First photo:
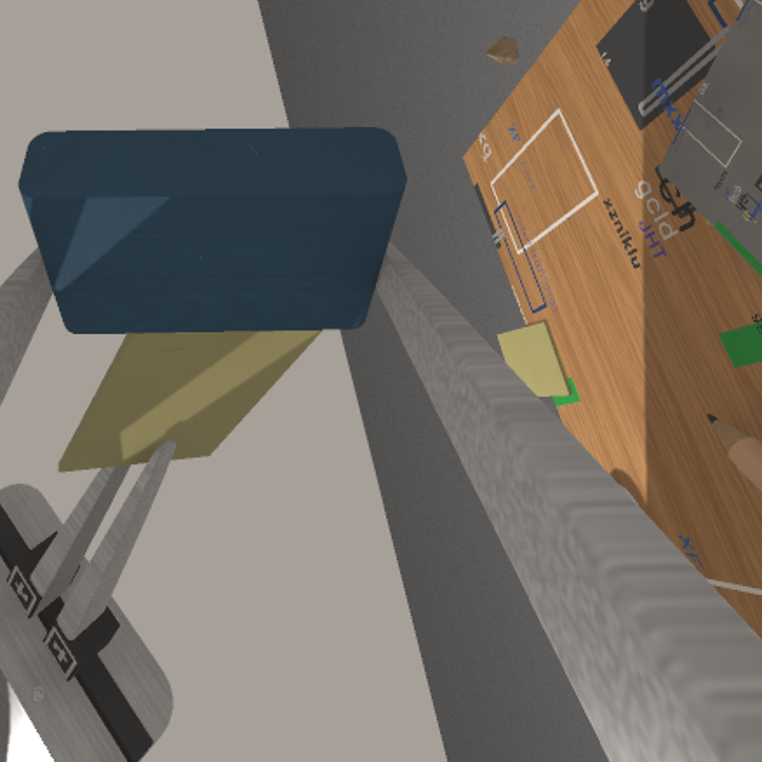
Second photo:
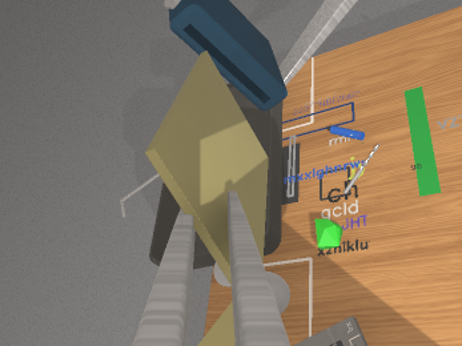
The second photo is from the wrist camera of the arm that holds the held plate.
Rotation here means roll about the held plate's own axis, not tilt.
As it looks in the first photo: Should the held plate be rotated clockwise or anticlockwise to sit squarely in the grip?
anticlockwise
